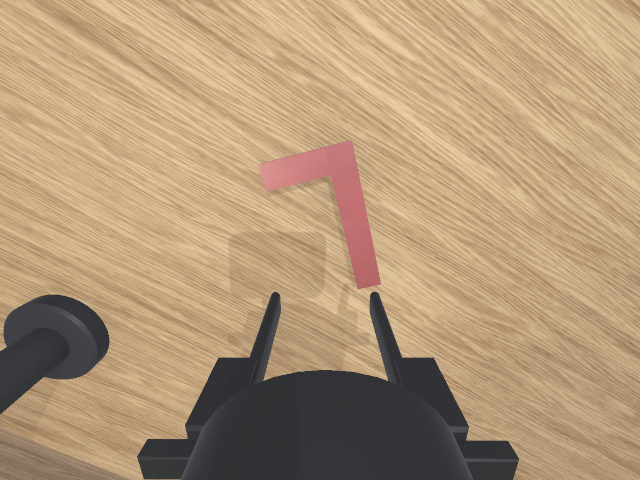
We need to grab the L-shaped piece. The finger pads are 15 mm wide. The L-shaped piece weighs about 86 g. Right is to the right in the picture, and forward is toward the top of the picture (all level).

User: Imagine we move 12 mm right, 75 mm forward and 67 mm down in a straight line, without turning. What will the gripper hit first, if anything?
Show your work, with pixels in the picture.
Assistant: Path of the gripper's tip: (325, 302) to (341, 161)
Height above the table: 104 mm to 37 mm
Nothing is in the way.
Answer: Nothing
